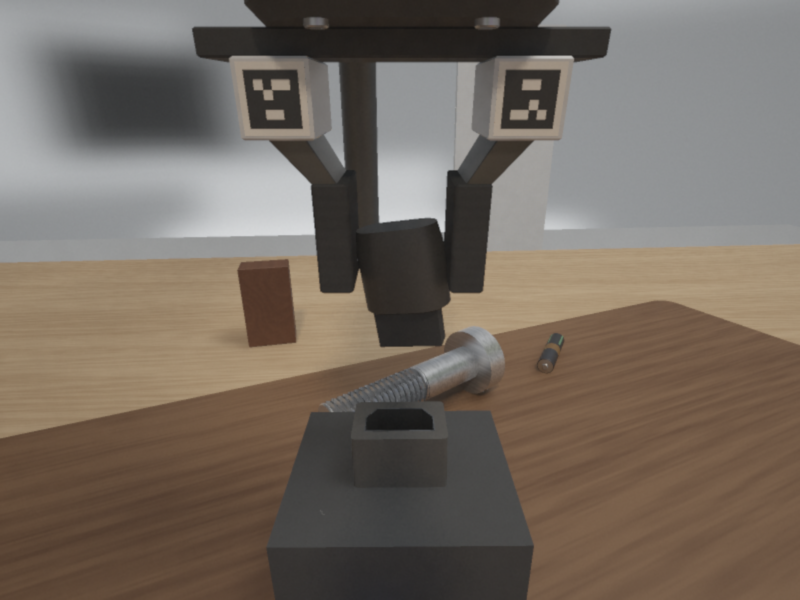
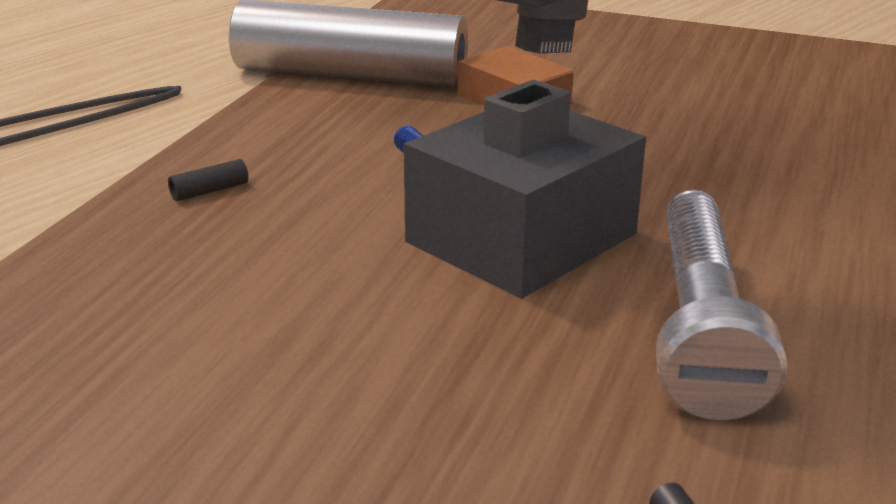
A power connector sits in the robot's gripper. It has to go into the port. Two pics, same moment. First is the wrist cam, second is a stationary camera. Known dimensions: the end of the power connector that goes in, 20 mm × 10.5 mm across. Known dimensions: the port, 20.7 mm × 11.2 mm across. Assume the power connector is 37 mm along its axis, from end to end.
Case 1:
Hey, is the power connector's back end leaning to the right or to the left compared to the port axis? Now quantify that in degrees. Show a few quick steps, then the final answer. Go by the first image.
Leading end at [414, 339]
30 mm back along its center line: [399, 248]
If it were straight, that would be at [414, 247]
The difference has a component of 14.7 px to the left
At about 3.4 px/mm, that's 14.7 / 3.4 = 4.3 mm
Its back end leans asin(4.3 / 30) = 8° that way, so its leading end points to the right
=> 8° left
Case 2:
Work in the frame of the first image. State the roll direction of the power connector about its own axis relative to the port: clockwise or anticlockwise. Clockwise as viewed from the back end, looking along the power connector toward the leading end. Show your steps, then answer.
Across its leading end, its midline runs from [384, 340] to [445, 338]
Matched to the port, that would run from [383, 343] to [445, 335]
So it's rolled about 15° clockwise
=> clockwise
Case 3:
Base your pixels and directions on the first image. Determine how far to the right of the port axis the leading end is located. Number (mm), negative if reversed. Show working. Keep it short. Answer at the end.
Leading end at [414, 339], port at [399, 419]
Gap along the axis ≈ 22.0 mm
Pushed straight in, it lands at [414, 398]
Its miss has a component of 14.9 px to the right
Scale that way ≈ 3.07 px/mm
Offset = 14.9 / 3.07 = 4.9 mm
=> 4.9
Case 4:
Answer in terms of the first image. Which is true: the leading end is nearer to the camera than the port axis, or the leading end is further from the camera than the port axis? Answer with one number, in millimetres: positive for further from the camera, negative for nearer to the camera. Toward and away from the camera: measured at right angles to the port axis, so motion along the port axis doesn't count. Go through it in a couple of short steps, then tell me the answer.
The first image: leading end at [414, 339], port at [399, 419]
The second image: leading end at [546, 49], port at [527, 95]
Let g be the gap along the axis, d the offset away from the first image's camera, and s the offset to the right in the first image
s ≈ 4.8 mm
In the first image it looks 24.6 mm out along the axis: 0.81 g + 0.58 d - 0.01 s = 24.6
In the second image it looks 16.4 mm out along the axis: 0.93 g - 0.24 d - 0.28 s = 16.4
Solving: g = 22.1 mm, d = 11.7 mm
=> 11.7
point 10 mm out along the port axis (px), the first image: [399, 391]
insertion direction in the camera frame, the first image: [0.01, 0.93, 0.37]
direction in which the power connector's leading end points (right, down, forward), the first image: [0.15, 0.92, 0.36]
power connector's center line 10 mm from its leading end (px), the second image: [550, 21]
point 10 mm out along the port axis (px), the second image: [529, 69]
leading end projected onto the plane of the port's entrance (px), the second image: [543, 107]
